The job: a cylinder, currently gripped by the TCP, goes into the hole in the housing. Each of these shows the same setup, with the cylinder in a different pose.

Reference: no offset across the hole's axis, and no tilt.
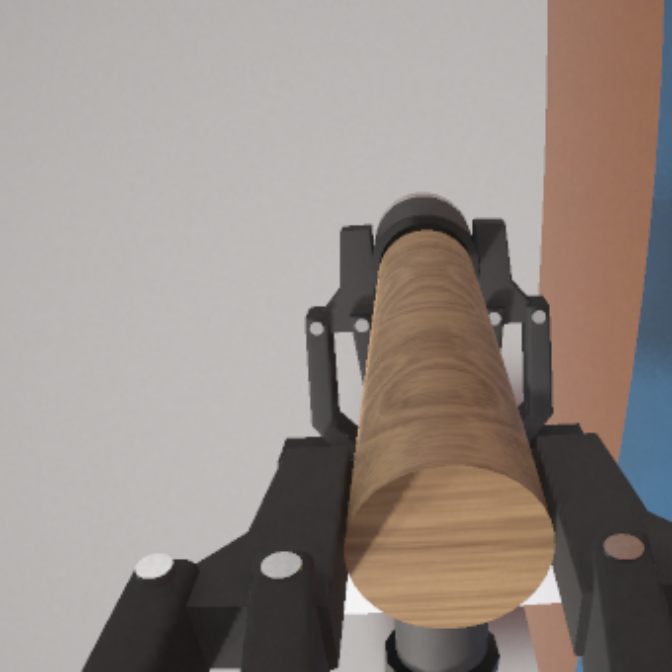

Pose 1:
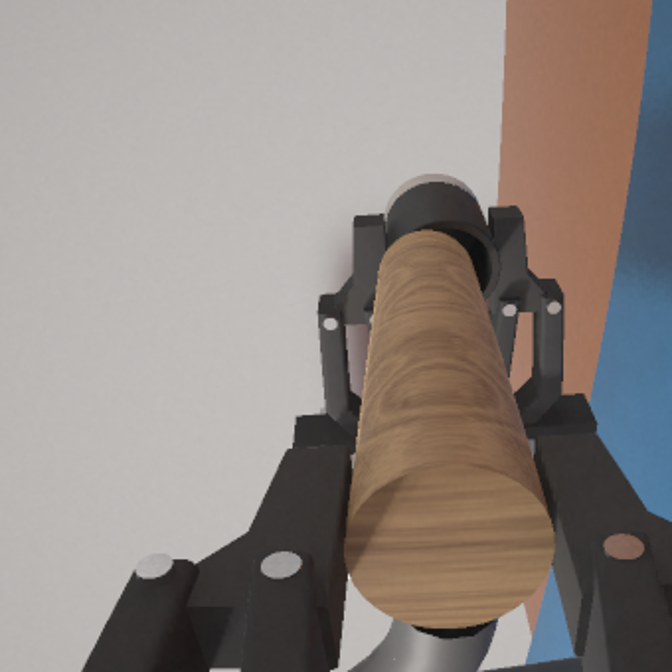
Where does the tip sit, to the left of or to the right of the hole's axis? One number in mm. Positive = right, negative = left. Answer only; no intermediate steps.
-5.8

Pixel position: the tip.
[426, 276]

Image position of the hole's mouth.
[445, 271]

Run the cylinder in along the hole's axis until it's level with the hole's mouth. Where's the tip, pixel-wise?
[425, 271]

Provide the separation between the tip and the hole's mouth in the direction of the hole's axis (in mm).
3.0 mm

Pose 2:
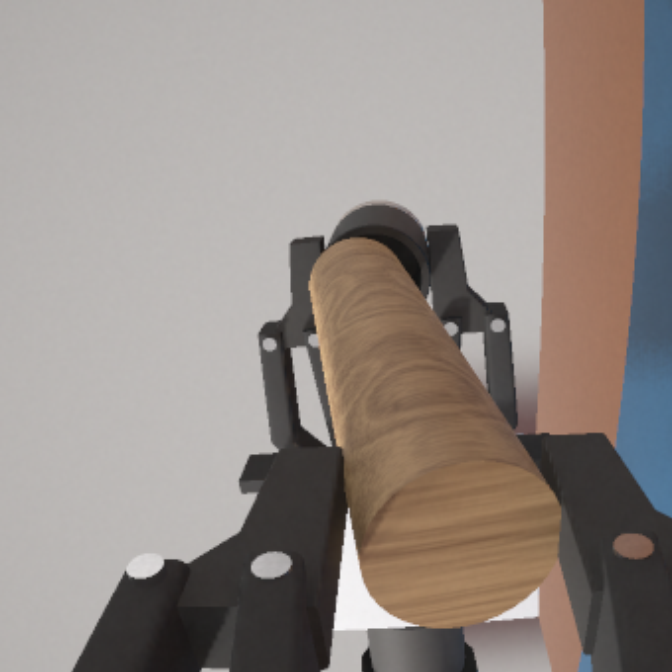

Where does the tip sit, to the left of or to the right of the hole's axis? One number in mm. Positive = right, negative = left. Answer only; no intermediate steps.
-4.6

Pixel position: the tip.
[357, 284]

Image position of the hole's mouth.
[374, 279]

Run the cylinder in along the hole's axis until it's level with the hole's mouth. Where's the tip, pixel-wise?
[357, 281]

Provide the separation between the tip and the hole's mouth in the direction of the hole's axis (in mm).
2.6 mm

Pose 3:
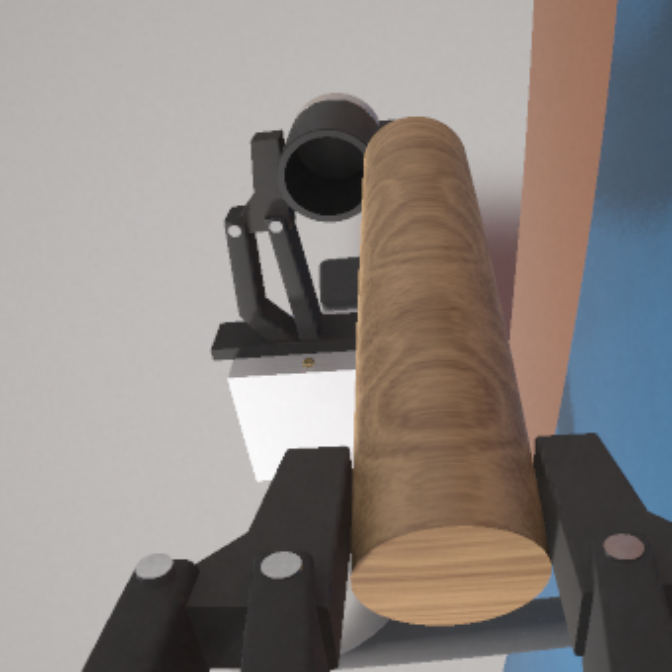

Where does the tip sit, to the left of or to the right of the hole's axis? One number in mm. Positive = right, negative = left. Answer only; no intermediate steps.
24.9

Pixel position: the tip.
[415, 162]

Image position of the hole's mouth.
[327, 177]

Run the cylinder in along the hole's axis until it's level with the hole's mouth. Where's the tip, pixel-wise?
[412, 127]

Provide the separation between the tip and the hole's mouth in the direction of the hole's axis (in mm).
29.2 mm

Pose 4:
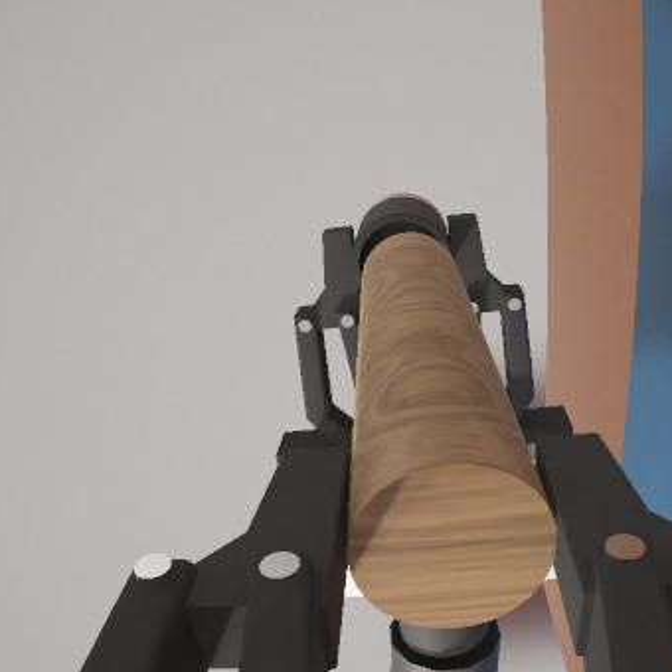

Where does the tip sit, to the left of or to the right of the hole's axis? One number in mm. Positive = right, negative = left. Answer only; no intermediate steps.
2.4

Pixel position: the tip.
[409, 278]

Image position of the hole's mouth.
[402, 263]

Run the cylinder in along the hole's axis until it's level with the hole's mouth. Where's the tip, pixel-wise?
[409, 258]

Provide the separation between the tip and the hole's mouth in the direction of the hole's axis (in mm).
22.3 mm

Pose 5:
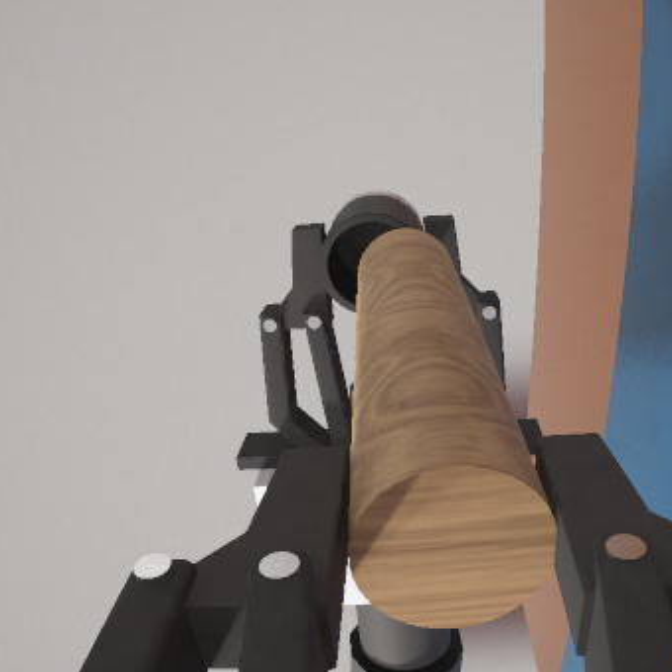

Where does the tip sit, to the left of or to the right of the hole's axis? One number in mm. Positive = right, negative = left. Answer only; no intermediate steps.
10.1

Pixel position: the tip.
[405, 274]

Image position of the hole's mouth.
[372, 265]

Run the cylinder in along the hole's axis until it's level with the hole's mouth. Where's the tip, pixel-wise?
[405, 263]

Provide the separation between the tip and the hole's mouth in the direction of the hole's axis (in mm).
12.0 mm

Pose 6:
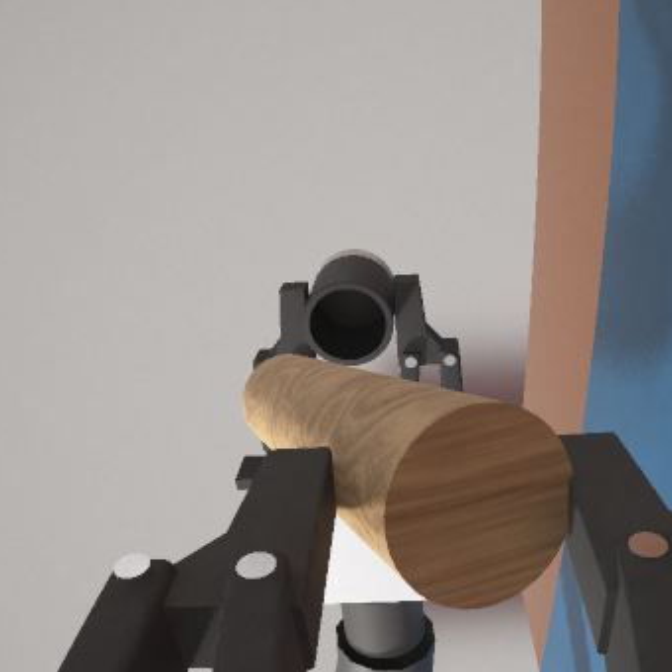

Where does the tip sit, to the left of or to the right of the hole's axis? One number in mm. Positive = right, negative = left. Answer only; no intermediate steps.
-12.8

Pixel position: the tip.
[288, 400]

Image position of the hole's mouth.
[347, 325]

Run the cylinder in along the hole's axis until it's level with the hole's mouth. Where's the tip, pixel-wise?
[310, 329]

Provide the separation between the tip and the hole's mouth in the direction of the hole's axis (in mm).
52.4 mm

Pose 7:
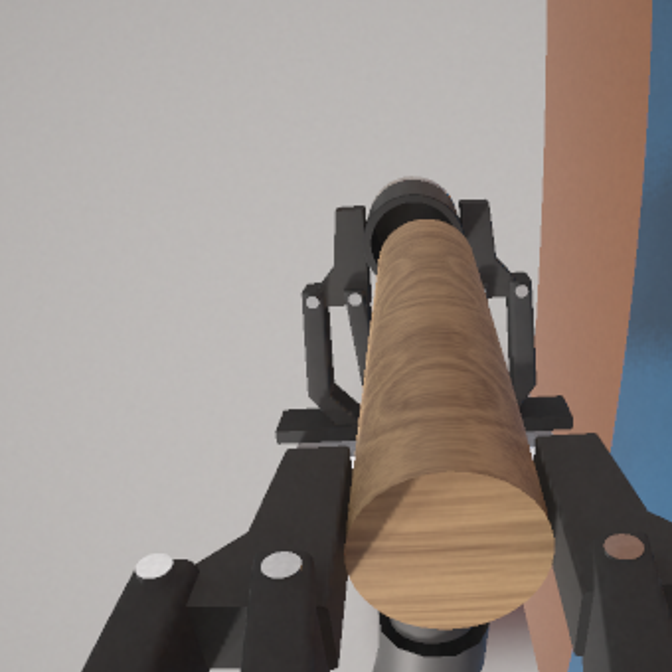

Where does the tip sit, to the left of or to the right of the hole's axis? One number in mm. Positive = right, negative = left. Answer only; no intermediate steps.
3.3

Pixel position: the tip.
[426, 265]

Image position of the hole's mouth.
[414, 244]

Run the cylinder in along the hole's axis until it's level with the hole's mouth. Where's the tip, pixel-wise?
[424, 243]

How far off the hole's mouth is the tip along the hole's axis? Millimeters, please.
Hard to tell from nearly end-on: about 12 to 36 mm. A look from the side would settle it.
